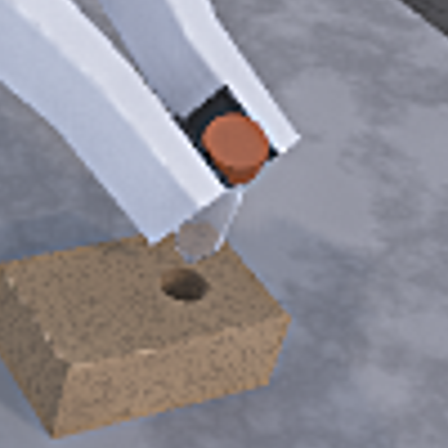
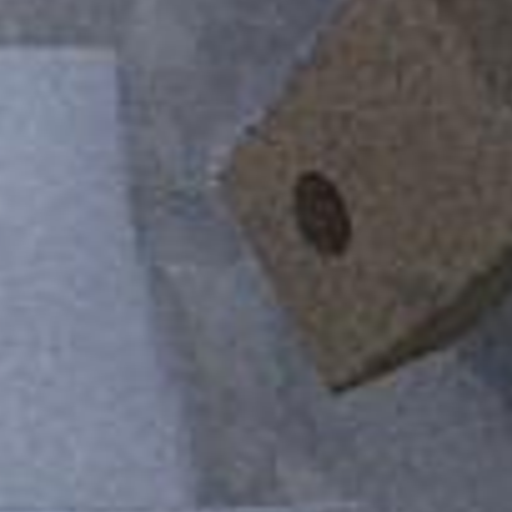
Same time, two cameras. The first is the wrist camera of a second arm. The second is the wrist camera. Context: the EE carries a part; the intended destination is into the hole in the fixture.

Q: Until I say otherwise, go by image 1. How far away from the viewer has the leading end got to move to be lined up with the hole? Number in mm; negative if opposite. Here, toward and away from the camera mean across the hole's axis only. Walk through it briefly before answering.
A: Image 1: leading end at (188, 258), hole at (183, 284)
Image 2: leading end at (275, 231), hole at (321, 215)
Let g be the gap along the axis, d the offset away from image 1's camera, and s the offset to the right in image 1
s ≈ -0.3 mm
In image 1 it looks 4.8 mm out along the axis: 0.77 g + 0.63 d = 4.8
In image 2 it looks -0.1 mm across the axis (down is positive): 0.92 d - 0.4 s = -0.1
Solving: g = 6.4 mm, d = -0.2 mm
So: +0.2
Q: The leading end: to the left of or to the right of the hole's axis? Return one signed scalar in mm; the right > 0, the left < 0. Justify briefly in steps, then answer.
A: Leading end at (188, 258), hole at (183, 284)
Gap along the axis ≈ 6.4 mm
Pushed straight in, it lands at (181, 284)
Its miss has a component of 1.8 px to the left
Scale that way ≈ 5.46 px/mm
Offset = 1.8 / 5.46 = 0.3 mm
So: -0.3
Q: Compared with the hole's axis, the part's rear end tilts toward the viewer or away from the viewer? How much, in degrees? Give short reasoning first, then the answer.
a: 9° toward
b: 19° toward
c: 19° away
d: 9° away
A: If it were straight, the part would be seen about 52° from end-on
It's seen about 33° from end-on
Its rear end leans 52 - 33 = 19° toward the viewer, so its leading end points away from the viewer
So: b
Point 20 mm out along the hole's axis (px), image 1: (207, 199)
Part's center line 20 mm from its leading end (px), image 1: (212, 199)
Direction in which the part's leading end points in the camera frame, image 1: [-0.05, 0.49, 0.87]
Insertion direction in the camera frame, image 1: [-0.10, 0.75, 0.66]
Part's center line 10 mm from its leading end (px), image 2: (192, 225)
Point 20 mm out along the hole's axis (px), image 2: (162, 271)
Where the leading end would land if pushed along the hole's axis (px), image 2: (323, 214)
